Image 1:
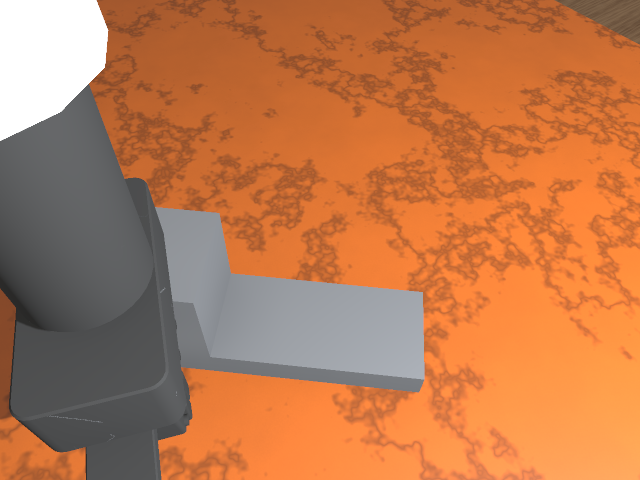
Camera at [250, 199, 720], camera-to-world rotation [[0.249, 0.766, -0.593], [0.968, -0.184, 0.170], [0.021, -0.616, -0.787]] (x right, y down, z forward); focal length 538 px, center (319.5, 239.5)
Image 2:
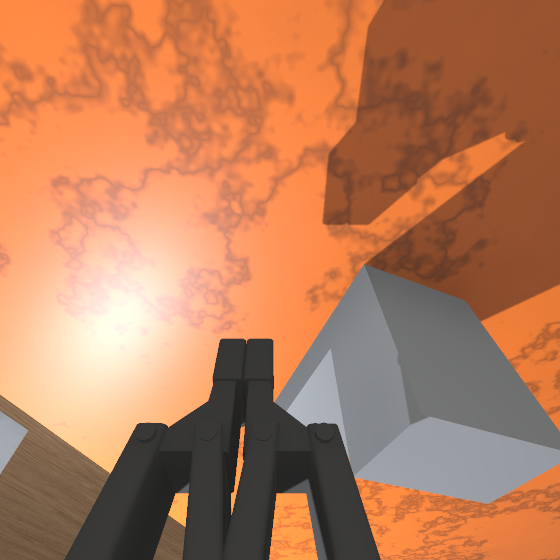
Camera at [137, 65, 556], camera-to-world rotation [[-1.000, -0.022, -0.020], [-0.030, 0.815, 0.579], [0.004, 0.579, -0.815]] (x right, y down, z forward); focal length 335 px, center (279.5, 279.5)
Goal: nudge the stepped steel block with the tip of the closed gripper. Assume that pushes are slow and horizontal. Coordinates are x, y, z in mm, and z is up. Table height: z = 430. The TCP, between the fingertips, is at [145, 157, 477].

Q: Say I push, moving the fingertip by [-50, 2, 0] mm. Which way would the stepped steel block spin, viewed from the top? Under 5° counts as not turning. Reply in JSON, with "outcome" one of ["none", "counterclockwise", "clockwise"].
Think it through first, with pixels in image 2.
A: The push goes from [248, 364] to [388, 369].
In image 2, it goes mostly right.
The center of mass is at [370, 393]. Projected to the push's height, it's at [382, 436].
The push's line passes above the center of mass.
Pushing right, above the center of mass, turns it clockwise.
Answer: {"outcome": "clockwise"}

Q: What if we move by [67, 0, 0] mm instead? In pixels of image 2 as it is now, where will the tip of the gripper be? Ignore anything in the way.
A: [53, 360]

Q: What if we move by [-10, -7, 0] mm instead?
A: [278, 351]

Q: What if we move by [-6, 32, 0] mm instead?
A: [264, 416]

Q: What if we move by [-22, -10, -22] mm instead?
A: [309, 304]
